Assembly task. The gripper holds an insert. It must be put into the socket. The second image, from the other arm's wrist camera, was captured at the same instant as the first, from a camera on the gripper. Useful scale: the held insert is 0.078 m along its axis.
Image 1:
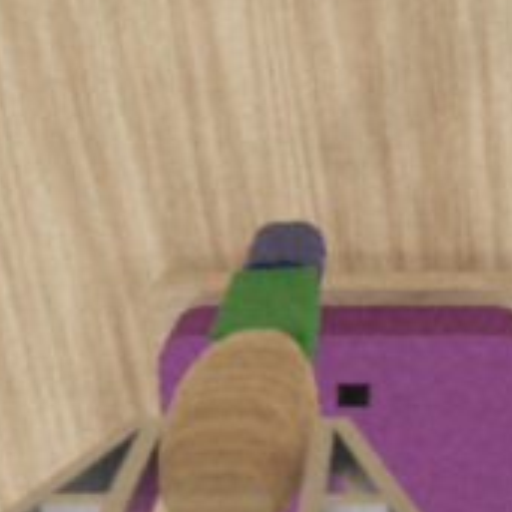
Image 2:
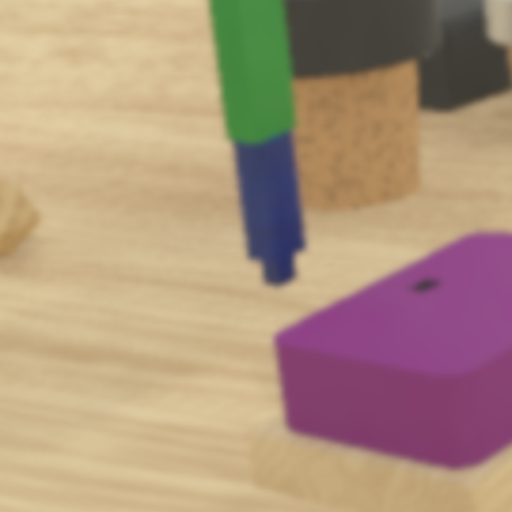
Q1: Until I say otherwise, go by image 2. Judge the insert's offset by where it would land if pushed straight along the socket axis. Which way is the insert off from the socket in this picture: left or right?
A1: left
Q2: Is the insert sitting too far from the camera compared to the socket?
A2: Yes
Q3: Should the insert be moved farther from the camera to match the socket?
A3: No
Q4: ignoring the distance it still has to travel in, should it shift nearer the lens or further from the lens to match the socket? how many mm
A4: nearer the lens, 8.9 mm
